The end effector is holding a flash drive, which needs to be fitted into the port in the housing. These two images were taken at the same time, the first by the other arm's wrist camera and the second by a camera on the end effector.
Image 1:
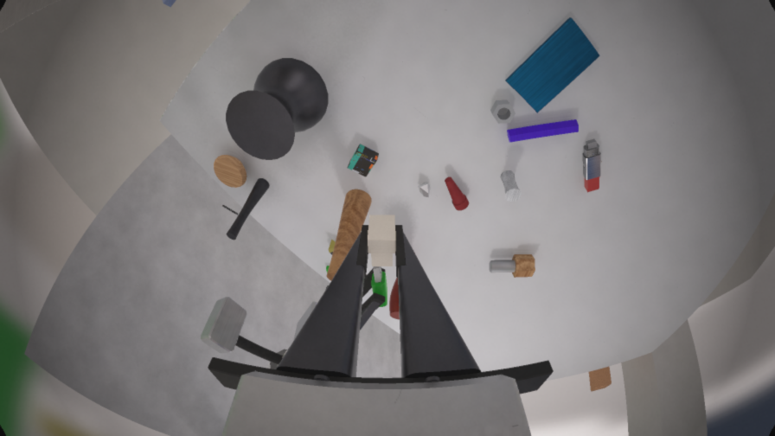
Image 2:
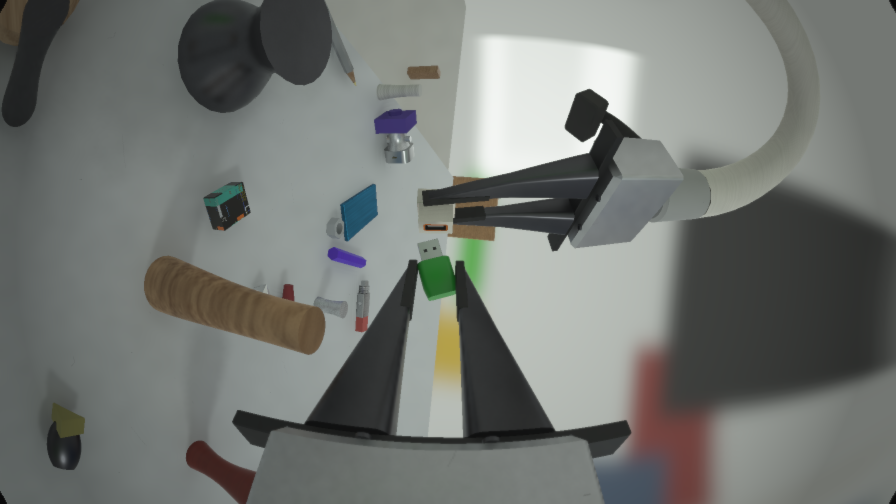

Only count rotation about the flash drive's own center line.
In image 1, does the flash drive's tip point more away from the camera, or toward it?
Toward

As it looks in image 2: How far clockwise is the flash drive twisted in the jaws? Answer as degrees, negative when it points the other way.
1

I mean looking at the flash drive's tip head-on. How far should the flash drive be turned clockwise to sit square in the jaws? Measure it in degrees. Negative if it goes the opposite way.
1
